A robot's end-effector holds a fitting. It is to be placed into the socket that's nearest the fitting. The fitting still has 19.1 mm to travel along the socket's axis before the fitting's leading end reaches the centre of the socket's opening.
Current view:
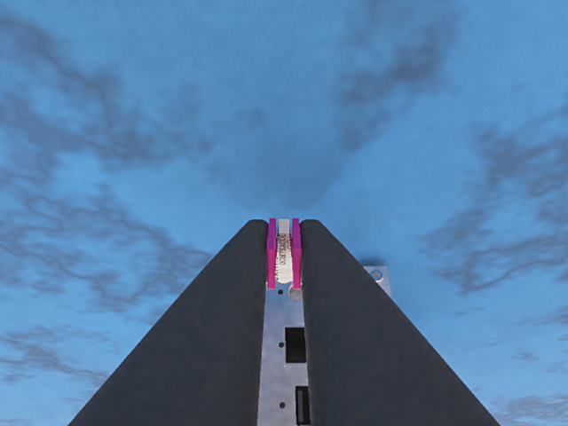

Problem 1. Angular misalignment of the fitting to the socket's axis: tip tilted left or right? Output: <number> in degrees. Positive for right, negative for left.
0
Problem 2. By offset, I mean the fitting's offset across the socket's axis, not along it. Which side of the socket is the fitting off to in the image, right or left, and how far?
Left, 5.4 mm
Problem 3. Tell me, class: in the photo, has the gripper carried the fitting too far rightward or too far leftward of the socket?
It has carried it too far leftward.
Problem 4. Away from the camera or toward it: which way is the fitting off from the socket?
toward
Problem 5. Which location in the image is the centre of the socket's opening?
[298, 292]
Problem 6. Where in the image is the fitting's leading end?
[284, 274]
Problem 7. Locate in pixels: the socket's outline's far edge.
[298, 283]
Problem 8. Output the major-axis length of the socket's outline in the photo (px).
19 px
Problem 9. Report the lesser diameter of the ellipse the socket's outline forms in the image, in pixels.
17 px
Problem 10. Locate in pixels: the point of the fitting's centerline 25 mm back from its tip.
[284, 233]
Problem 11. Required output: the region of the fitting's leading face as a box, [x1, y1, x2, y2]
[274, 266, 293, 283]
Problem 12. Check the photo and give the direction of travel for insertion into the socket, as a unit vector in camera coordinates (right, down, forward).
[0.00, 0.59, 0.81]
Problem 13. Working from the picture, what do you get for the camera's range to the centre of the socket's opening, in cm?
18.9 cm
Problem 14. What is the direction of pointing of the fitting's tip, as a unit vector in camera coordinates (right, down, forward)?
[0.00, 0.59, 0.81]
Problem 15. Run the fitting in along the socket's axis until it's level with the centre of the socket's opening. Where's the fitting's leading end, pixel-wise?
[284, 300]
